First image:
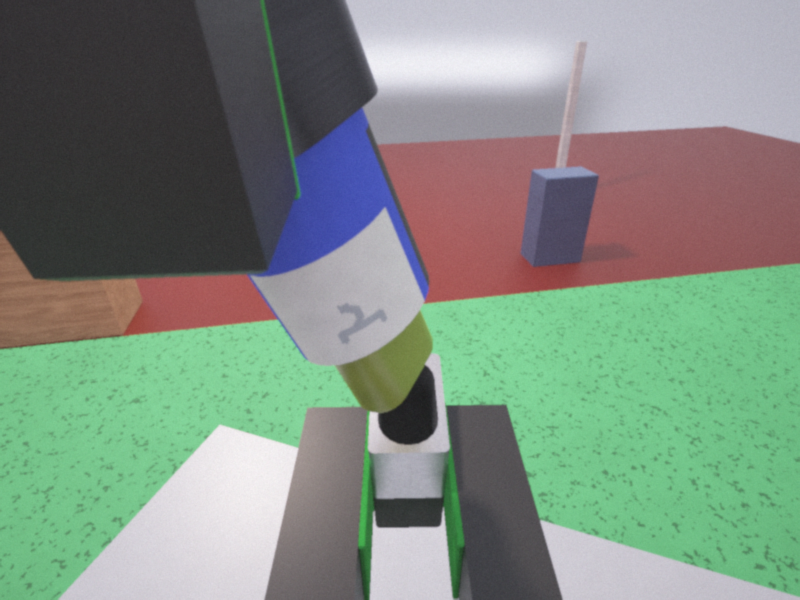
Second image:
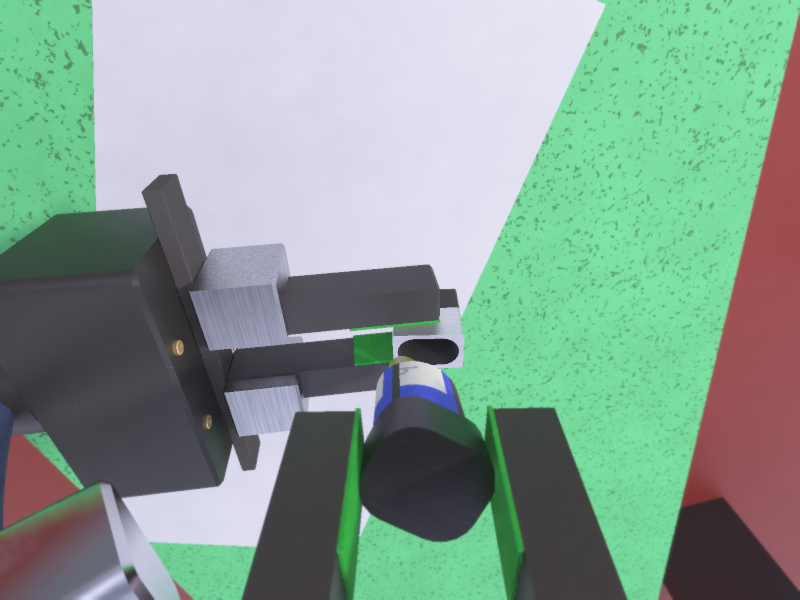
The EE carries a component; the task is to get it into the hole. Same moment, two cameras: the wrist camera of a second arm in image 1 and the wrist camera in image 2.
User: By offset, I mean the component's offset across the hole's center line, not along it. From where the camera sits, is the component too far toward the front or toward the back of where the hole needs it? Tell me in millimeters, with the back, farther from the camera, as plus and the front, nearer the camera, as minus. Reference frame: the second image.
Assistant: -1.9 mm
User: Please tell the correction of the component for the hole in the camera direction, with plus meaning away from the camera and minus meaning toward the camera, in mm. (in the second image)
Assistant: +1.9 mm
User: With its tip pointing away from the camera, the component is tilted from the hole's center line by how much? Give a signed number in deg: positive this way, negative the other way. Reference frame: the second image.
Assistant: 19
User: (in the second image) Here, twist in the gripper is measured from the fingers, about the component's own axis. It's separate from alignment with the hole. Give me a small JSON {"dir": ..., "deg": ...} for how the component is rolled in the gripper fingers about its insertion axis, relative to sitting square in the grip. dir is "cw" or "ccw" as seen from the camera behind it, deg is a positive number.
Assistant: {"dir": "cw", "deg": 30}
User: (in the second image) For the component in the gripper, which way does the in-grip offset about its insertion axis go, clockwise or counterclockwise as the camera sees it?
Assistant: clockwise
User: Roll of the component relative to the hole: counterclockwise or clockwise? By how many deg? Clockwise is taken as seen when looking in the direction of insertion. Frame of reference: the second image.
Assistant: 30° clockwise
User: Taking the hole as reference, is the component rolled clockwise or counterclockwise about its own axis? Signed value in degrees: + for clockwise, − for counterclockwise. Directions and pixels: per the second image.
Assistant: 30
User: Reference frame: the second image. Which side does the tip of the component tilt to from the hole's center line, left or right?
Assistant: left
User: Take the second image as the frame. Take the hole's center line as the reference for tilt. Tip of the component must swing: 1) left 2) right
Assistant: 2
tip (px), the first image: (398, 371)
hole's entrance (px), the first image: (407, 398)
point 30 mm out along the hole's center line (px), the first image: (407, 282)
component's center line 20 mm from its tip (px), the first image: (353, 286)
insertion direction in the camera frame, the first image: [0.01, 0.78, 0.63]
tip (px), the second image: (415, 374)
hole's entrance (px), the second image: (428, 352)
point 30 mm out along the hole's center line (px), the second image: (432, 415)
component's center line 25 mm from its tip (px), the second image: (419, 410)
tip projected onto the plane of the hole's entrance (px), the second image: (414, 348)
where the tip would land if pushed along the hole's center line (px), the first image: (399, 417)
